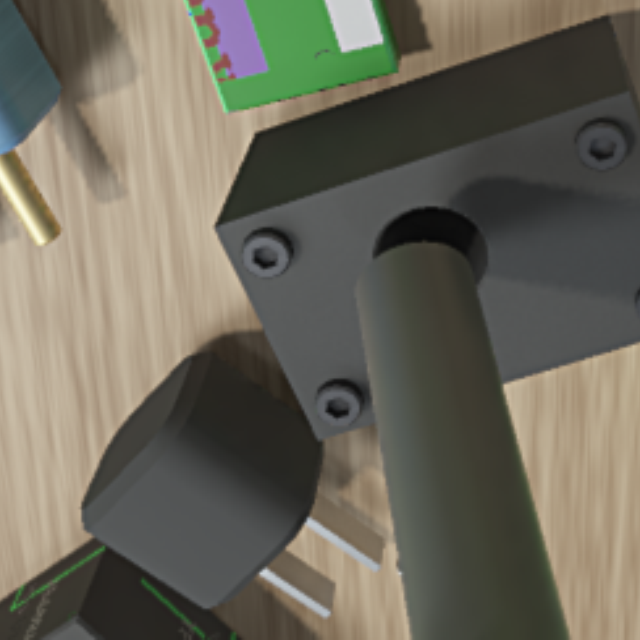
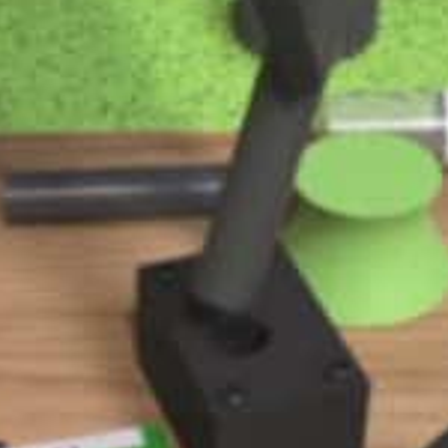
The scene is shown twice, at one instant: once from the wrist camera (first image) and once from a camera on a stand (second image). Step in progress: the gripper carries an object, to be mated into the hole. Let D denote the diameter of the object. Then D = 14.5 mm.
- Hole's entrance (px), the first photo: (432, 258)
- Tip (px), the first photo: (414, 285)
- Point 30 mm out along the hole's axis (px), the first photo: (419, 398)
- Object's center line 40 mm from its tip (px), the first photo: (479, 589)
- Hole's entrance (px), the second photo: (237, 334)
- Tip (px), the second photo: (222, 294)
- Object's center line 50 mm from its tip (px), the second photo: (290, 81)
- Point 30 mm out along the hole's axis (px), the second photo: (241, 226)
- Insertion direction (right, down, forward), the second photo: [0.05, 0.68, 0.73]
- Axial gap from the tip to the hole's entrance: 13 mm
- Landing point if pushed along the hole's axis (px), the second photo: (221, 338)
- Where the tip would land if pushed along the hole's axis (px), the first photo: (420, 233)

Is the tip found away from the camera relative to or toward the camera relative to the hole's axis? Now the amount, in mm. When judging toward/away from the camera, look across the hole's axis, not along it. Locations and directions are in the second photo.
Toward, 2 mm

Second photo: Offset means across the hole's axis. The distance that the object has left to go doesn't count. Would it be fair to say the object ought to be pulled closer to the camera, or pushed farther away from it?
pushed

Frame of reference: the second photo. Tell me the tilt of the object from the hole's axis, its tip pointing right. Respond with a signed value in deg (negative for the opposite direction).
-15

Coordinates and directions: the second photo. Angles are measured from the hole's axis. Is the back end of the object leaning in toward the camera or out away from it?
away

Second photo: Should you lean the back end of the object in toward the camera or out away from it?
toward

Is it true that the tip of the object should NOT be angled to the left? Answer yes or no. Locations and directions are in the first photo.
yes

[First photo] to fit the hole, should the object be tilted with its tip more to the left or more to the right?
right
